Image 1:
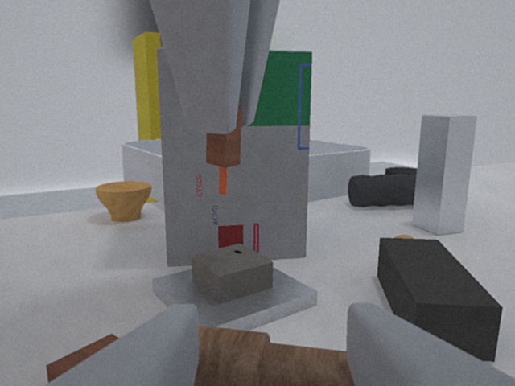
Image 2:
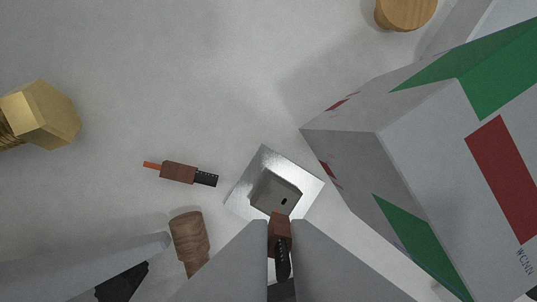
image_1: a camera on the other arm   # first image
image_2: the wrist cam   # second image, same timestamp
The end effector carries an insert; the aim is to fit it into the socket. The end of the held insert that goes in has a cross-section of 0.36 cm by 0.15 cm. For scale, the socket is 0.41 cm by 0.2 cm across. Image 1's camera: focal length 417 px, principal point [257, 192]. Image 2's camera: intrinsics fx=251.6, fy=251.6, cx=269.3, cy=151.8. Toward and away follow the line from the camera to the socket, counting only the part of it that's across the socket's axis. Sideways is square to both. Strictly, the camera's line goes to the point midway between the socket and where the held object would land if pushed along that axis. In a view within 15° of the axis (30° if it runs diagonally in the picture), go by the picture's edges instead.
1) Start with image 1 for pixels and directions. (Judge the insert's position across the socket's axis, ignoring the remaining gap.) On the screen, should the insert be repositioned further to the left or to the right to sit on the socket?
It should be repositioned further to the right.
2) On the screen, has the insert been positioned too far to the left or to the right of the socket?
It has been positioned too far to the left.
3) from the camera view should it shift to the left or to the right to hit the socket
to the right
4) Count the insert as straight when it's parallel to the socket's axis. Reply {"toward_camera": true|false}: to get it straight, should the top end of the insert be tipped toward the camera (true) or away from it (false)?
{"toward_camera": false}
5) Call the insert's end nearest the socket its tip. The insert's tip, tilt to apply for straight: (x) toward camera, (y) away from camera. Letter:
x
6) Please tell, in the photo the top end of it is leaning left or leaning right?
right
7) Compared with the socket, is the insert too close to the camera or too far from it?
Too close
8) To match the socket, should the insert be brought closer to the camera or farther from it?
Farther
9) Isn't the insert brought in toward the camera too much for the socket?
Yes
